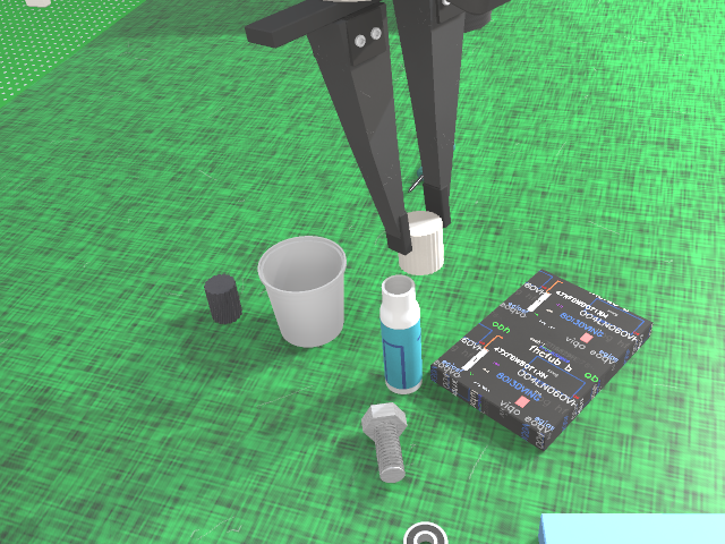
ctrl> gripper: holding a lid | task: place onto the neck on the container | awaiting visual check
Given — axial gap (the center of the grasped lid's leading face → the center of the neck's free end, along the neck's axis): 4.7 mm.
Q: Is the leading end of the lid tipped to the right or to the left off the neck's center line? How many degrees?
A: right, 1.3°
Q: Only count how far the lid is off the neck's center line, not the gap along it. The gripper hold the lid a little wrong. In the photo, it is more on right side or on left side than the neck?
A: Right side
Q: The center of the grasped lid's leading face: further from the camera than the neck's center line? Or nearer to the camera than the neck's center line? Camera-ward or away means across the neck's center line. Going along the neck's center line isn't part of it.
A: further
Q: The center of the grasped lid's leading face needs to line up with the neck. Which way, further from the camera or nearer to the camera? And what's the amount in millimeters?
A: nearer, 11 mm
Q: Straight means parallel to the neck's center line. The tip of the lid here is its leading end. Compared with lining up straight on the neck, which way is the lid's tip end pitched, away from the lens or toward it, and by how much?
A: Toward the lens, 3.1°
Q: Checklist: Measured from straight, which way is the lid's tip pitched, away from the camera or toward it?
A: The tip is pitched 3.1° toward the camera.
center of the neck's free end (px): [398, 285]
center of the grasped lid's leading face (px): [421, 261]
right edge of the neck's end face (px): [415, 284]
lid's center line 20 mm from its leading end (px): [419, 227]
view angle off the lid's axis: 53.4°
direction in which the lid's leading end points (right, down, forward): [0.10, 0.79, 0.60]
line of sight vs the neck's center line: 48.6°
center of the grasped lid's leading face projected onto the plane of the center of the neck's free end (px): [421, 269]
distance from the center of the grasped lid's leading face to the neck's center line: 16 mm
